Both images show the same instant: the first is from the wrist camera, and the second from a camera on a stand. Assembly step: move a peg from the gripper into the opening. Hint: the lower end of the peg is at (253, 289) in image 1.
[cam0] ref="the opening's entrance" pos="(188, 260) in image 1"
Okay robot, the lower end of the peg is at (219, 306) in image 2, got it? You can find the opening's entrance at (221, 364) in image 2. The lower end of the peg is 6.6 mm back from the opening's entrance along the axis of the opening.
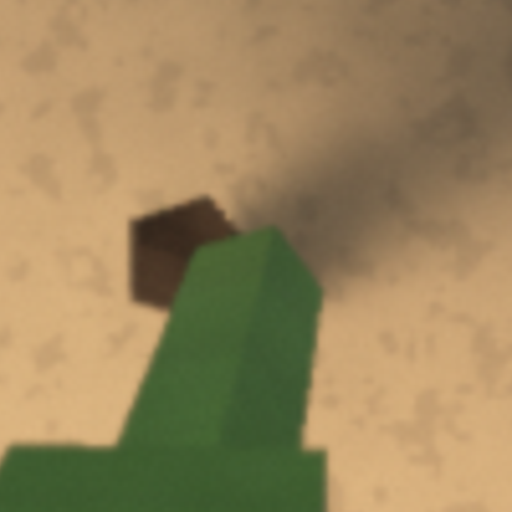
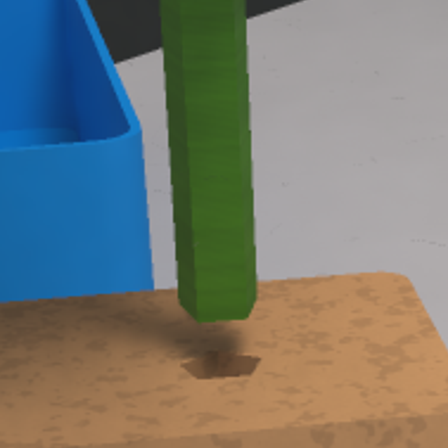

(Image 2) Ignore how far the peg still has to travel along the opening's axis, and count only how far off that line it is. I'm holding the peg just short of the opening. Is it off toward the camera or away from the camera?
It's off away from the camera.
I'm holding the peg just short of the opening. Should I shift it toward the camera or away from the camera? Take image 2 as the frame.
I should shift it toward the camera.
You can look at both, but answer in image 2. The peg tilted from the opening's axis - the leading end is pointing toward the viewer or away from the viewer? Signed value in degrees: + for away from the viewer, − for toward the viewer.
6
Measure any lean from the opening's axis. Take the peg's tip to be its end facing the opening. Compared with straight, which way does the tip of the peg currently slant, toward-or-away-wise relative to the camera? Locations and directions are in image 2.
Away from the camera
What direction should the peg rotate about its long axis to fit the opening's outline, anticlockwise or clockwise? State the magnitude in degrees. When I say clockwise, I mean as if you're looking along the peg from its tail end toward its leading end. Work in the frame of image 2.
0°
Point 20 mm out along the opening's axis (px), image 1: (186, 334)
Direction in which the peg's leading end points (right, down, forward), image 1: [0.04, -0.13, 0.99]
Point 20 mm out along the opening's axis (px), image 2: (212, 227)
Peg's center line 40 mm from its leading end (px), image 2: (205, 32)
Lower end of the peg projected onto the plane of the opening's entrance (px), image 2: (222, 350)
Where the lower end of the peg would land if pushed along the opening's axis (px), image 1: (251, 266)
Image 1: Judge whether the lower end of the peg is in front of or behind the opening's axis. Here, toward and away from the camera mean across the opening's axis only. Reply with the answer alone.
Behind
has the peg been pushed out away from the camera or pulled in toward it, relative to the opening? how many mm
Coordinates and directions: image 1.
pushed out away from the camera, 0.9 mm
